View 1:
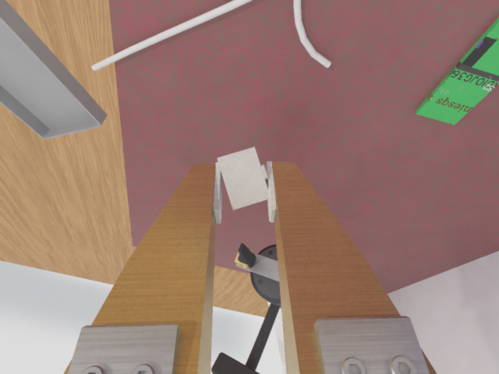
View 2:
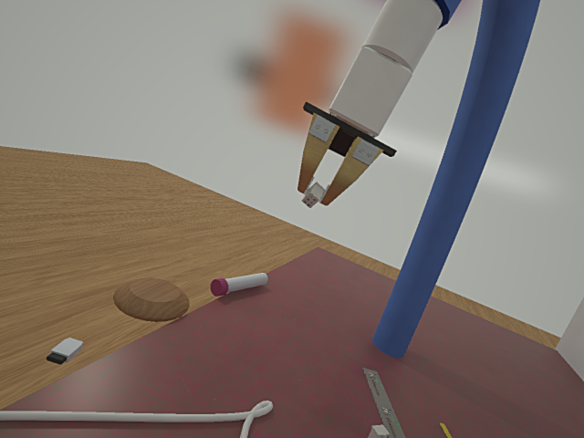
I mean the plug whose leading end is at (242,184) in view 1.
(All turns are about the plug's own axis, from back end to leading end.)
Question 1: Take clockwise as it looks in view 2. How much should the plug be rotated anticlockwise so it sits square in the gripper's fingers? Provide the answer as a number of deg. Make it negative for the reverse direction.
16

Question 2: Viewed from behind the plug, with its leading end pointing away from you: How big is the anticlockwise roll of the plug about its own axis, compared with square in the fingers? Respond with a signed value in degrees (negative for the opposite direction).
16

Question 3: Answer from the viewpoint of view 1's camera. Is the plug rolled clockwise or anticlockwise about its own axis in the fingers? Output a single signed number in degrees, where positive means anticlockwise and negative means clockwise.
16
